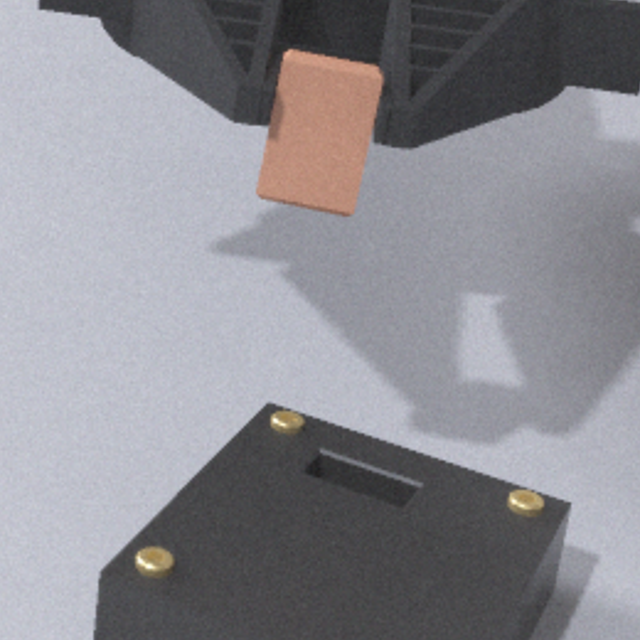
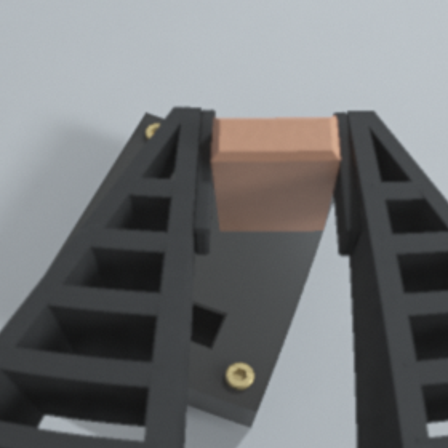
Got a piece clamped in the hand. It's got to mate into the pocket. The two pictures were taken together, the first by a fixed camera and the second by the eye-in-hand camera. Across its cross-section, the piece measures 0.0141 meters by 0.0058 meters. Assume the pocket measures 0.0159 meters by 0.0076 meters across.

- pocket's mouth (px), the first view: (361, 477)
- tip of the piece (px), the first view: (303, 204)
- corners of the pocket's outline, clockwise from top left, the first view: (320, 450), (419, 484), (403, 506), (302, 471)
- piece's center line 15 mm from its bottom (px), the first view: (324, 105)
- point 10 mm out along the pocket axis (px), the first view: (369, 419)
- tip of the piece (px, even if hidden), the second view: (271, 214)
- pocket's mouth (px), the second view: (179, 316)
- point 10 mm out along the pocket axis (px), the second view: (177, 296)
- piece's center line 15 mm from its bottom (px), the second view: (274, 163)
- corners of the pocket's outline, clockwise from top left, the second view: (149, 286), (224, 314), (210, 347), (133, 317)
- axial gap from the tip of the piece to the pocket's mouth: 42.5 mm
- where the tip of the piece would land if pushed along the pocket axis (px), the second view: (250, 322)
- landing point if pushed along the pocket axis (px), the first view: (270, 460)

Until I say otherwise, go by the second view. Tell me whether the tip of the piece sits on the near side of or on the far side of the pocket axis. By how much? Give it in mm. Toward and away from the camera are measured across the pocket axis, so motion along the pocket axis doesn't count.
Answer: 0.3 mm to the near side

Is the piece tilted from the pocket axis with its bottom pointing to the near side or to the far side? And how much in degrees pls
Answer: 6° to the far side

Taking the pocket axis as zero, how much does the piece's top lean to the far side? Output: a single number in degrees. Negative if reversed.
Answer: -6

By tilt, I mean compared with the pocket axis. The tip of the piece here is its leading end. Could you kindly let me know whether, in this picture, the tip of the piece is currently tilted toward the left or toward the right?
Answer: The tip is tilted toward the right.

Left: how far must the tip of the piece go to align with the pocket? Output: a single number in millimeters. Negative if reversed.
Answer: 13.8

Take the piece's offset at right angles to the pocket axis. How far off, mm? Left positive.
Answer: -13.8 mm

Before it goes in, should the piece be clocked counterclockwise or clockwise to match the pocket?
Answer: clockwise

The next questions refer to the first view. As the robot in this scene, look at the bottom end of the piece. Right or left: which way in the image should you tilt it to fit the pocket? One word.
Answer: right

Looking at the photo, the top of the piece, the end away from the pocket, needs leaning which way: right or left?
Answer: left
